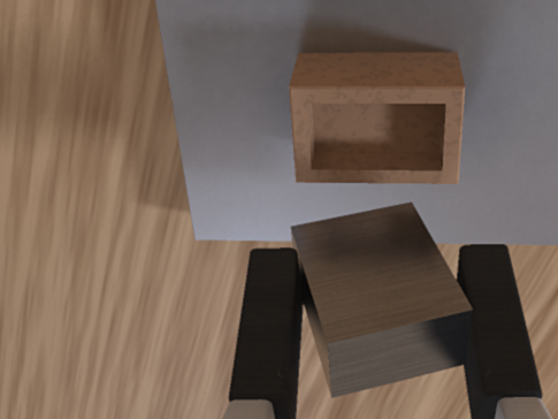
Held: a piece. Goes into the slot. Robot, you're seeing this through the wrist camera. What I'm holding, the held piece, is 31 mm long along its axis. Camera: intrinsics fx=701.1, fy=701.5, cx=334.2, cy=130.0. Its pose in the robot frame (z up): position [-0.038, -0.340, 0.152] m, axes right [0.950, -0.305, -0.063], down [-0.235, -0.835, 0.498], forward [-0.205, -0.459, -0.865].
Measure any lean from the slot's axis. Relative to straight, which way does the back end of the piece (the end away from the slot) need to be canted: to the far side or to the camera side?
Camera side
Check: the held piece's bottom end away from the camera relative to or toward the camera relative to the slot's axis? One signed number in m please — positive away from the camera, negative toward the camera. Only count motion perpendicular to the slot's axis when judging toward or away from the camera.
0.021
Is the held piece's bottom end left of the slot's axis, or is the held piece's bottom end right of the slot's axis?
left
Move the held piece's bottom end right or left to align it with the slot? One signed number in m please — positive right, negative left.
0.004
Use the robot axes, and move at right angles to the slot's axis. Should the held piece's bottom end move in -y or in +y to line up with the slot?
+y
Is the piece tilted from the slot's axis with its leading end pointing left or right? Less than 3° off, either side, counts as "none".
left
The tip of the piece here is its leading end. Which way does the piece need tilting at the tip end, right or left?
Right
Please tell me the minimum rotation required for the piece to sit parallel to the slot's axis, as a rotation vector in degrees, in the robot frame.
[-8, -17, 0]
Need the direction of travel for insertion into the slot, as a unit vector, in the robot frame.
[0.00, 0.00, -1.00]
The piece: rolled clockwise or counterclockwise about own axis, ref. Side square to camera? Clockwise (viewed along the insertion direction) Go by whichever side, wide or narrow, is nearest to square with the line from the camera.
clockwise
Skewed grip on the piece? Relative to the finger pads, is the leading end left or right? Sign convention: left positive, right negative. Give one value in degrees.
16
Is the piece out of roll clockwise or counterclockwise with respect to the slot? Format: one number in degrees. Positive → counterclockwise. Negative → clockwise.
1
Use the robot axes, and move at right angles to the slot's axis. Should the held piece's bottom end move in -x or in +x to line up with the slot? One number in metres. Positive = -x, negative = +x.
-0.010
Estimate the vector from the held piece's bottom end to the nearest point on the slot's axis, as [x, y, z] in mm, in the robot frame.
[10.5, 18.9, 0.0]
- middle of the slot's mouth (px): (376, 137)
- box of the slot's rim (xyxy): [307, 103, 446, 170]
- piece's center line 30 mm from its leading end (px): (399, 349)
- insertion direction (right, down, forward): [0.06, -0.50, 0.86]
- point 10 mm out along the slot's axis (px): (375, 164)
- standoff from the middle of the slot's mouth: 0.007 m
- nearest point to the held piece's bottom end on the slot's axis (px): (375, 155)
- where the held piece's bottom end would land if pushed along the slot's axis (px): (354, 220)
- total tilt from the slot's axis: 18°
